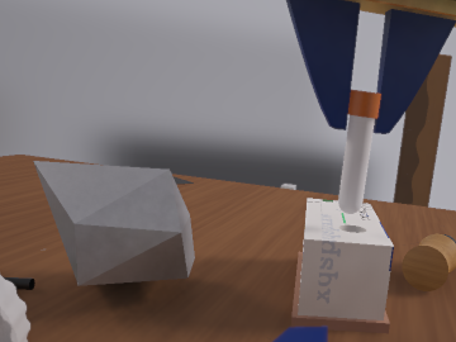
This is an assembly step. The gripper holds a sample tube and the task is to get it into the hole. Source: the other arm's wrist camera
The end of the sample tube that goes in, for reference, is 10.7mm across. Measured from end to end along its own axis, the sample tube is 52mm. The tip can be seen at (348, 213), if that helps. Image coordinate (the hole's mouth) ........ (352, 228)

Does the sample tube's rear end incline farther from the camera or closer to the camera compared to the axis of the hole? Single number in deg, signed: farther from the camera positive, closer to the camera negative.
-2
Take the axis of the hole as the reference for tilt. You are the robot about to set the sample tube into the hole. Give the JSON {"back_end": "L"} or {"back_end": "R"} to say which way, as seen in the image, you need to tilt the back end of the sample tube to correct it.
{"back_end": "L"}
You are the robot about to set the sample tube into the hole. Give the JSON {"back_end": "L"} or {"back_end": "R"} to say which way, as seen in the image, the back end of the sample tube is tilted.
{"back_end": "R"}
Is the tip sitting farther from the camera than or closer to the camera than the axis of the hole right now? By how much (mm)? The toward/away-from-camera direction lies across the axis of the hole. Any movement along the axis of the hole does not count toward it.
Can't tell exactly from this view: probably between 6.0 mm closer and 4.0 mm farther. I'd look again from closer, or from another side.
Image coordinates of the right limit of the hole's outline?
(366, 230)
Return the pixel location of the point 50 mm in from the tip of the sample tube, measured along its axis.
(365, 96)
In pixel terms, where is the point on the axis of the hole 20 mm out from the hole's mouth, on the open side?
(357, 185)
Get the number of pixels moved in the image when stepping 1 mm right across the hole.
2.2
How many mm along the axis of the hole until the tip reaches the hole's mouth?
7.7 mm
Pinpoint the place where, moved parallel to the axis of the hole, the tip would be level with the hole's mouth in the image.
(346, 230)
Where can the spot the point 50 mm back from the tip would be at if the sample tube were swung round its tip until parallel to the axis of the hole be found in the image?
(361, 96)
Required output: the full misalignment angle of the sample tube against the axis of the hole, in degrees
2°
